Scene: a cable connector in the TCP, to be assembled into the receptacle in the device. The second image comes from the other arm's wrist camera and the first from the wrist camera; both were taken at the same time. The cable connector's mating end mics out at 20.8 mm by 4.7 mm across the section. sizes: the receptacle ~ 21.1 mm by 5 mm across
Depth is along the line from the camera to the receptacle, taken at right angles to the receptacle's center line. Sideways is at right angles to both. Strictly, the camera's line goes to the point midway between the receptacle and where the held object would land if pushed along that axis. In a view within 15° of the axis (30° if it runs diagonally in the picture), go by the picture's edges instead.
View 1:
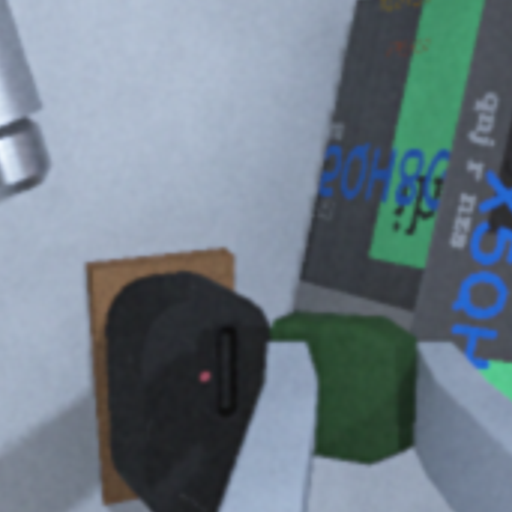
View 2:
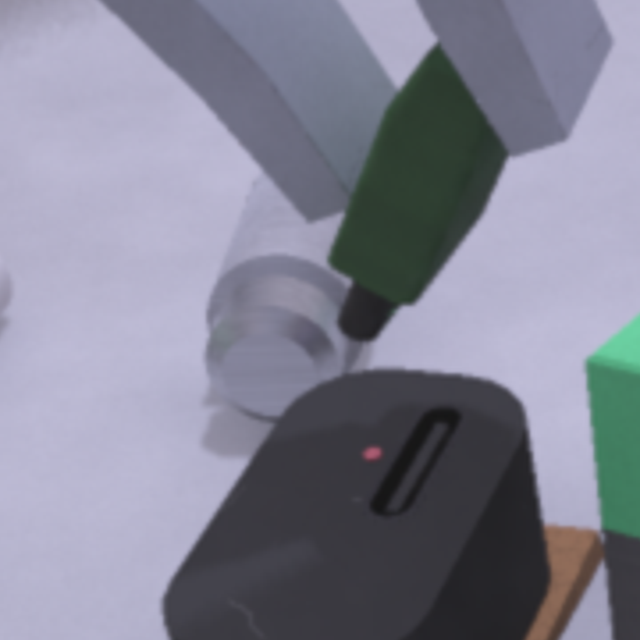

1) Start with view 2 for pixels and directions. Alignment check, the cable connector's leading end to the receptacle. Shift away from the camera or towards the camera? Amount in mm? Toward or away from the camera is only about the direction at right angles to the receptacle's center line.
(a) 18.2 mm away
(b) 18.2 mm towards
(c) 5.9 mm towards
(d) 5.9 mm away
c

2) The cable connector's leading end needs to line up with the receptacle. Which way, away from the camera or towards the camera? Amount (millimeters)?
5.9 mm towards

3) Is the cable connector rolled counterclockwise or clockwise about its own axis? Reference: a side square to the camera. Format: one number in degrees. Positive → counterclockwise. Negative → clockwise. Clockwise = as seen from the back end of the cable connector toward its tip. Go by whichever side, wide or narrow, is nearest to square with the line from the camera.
-8

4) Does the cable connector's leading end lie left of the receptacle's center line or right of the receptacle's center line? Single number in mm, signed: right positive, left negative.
-0.2

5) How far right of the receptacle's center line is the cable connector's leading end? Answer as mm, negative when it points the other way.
-0.2

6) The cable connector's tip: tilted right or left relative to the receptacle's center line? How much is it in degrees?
27 deg left

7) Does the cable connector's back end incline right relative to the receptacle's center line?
Yes
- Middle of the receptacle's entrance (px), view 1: [226, 372]
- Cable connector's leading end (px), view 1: [253, 377]
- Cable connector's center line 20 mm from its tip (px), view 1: [340, 387]
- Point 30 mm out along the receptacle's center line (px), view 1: [293, 418]
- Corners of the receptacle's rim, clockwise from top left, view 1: [216, 327], [237, 324], [237, 415], [216, 419]
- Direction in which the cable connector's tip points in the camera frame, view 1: [-0.76, -0.10, 0.65]
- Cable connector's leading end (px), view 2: [382, 296]
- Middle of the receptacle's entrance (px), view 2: [416, 460]
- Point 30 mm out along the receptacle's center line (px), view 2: [371, 232]
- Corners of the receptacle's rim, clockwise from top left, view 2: [427, 406], [467, 410], [405, 518], [363, 513]
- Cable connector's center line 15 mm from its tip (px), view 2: [427, 188]
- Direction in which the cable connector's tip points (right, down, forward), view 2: [-0.42, 0.69, 0.59]
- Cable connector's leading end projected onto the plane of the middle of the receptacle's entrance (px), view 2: [409, 431]
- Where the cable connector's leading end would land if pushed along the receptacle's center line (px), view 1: [214, 351]
